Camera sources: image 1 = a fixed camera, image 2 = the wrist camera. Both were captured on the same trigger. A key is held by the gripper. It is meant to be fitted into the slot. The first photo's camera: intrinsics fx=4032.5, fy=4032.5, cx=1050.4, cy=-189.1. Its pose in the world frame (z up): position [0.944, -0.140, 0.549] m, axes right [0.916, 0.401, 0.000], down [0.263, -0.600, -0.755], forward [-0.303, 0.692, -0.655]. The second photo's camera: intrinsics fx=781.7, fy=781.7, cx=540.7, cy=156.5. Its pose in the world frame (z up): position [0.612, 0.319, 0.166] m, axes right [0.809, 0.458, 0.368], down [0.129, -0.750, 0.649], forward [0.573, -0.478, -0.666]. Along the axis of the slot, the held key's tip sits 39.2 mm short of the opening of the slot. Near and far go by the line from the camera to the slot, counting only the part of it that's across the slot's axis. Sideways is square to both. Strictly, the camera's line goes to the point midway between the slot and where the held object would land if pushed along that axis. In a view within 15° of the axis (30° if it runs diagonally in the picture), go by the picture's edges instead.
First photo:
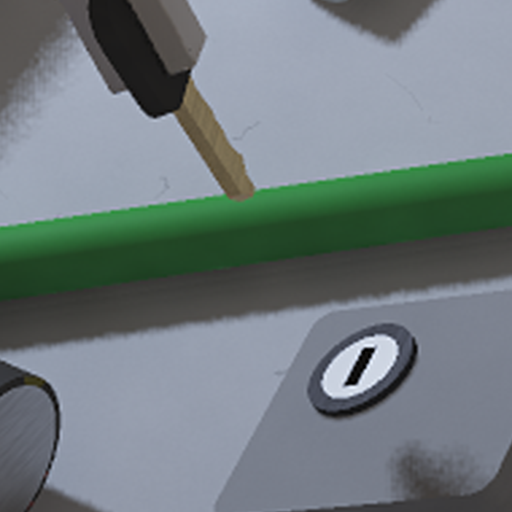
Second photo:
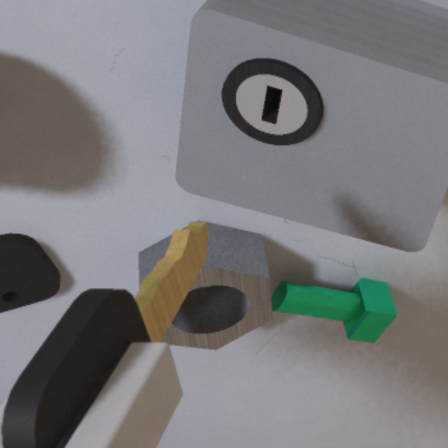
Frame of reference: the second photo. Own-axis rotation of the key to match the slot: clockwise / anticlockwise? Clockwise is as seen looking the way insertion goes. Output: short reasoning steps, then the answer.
Across its tip, its midline runs from (192, 227) to (207, 227)
Matched to the slot, that would run from (192, 225) to (207, 229)
So it's rolled about 19° anticlockwise
Answer: clockwise
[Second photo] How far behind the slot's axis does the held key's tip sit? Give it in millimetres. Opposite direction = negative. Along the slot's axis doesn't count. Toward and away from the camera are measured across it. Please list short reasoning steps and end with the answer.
The second photo: tip at (199, 227), slot at (271, 105)
The first photo: tip at (247, 194), slot at (360, 366)
Let g be the gap along the axis, d the offset away from the second photo's camera, and s the offset to the right in the second photo
s ≈ -0.4 mm
In the second photo it looks 22.6 mm out along the axis: 0.61 g + 0.8 d = 22.6
In the first photo it looks 33.5 mm out along the axis: 0.84 g - 0.26 d - 0.47 s = 33.5
Solving: g = 39.2 mm, d = -1.6 mm
Answer: -1.6
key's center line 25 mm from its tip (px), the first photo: (173, 79)
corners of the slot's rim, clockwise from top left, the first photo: (363, 348), (377, 346), (357, 385), (342, 386)
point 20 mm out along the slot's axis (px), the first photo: (301, 283)
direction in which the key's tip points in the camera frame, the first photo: [0.38, 0.79, 0.48]
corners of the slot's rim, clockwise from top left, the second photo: (267, 85), (282, 89), (276, 124), (261, 120)
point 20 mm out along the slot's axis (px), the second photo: (238, 163)
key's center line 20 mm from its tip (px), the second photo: (146, 317)
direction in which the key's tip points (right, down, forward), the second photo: [0.01, -0.55, 0.84]
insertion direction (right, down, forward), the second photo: [0.02, -0.58, 0.81]
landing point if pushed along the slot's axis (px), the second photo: (273, 99)
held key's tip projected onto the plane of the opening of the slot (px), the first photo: (363, 360)
